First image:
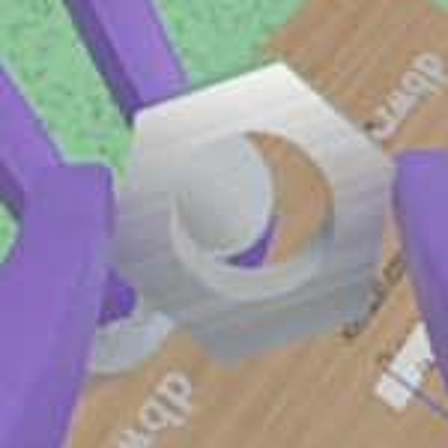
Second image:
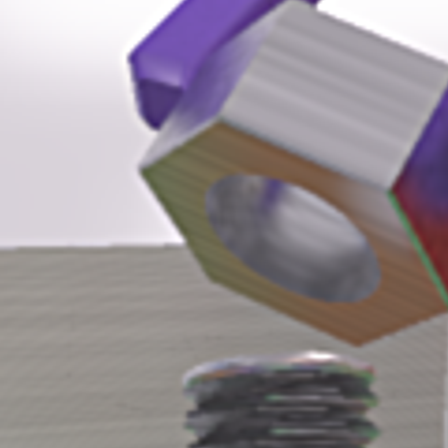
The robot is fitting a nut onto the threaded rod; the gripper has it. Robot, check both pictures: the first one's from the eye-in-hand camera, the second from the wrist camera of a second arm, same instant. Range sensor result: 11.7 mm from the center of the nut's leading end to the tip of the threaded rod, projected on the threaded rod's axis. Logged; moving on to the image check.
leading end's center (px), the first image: [250, 190]
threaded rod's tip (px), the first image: [212, 187]
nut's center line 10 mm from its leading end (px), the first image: [251, 208]
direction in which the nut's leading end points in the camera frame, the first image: [0.02, 0.06, 1.00]
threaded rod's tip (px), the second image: [279, 371]
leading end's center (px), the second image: [291, 240]
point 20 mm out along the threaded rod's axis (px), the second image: [270, 133]
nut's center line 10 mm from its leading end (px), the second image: [342, 152]
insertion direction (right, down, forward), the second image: [0.04, 0.96, -0.28]
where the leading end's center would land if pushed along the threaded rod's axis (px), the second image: [297, 379]
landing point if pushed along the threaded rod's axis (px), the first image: [213, 220]

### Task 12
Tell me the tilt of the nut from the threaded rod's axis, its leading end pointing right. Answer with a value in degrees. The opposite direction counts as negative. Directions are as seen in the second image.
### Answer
-28

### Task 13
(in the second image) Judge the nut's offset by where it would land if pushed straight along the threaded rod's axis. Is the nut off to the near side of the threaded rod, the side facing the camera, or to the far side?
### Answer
far

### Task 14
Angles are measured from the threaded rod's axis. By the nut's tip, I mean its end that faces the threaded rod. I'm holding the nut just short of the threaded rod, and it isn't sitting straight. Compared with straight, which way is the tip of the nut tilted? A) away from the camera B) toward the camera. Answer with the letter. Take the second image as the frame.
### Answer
B

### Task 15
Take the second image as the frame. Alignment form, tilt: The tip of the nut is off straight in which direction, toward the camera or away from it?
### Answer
The tip is off straight by 19° toward the camera.
